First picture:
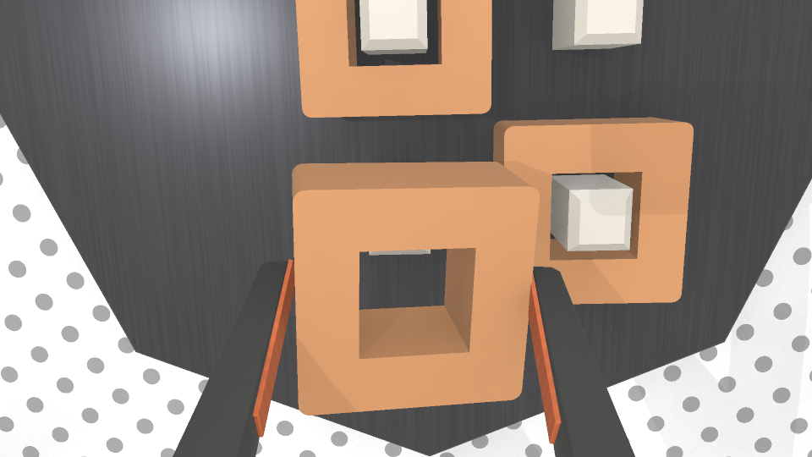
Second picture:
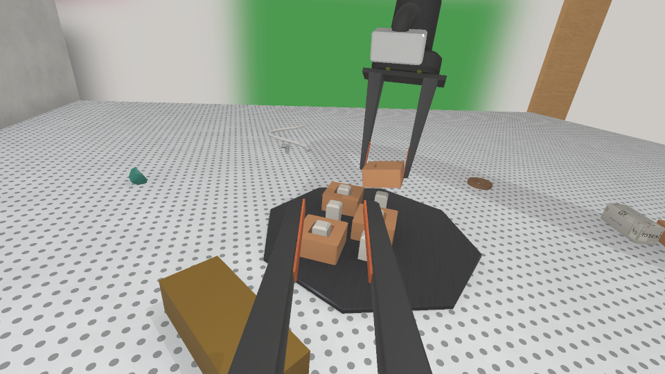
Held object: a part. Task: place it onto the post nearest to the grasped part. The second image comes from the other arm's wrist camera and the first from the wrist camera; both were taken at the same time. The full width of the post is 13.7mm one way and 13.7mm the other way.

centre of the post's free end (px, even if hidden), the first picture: (398, 226)
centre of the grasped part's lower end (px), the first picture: (398, 262)
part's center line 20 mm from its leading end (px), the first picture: (416, 304)
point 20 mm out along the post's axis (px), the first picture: (396, 249)
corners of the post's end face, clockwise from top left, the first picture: (375, 204), (420, 203), (421, 247), (377, 248)
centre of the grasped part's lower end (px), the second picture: (384, 182)
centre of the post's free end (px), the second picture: (382, 193)
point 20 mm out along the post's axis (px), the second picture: (384, 177)
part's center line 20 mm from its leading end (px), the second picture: (383, 165)
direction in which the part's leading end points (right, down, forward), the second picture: [0.07, 0.96, 0.28]
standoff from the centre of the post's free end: 11.6 mm
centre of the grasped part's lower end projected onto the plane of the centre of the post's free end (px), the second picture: (382, 191)
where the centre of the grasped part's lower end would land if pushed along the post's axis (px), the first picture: (399, 248)
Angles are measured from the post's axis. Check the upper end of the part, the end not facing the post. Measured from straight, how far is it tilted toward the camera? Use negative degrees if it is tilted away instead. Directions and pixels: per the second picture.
-6°
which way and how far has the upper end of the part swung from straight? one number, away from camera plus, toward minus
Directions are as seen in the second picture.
+6°
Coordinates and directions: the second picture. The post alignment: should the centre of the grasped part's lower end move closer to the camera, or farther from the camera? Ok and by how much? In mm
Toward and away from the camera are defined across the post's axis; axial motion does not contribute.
closer, 4.9 mm
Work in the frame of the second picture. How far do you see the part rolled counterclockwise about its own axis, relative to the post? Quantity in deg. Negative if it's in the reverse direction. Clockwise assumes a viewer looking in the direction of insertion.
-2
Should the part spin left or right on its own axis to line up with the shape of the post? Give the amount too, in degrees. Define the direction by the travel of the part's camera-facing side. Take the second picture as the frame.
right, 2°
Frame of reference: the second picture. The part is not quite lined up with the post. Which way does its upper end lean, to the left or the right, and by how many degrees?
To the left, 10°
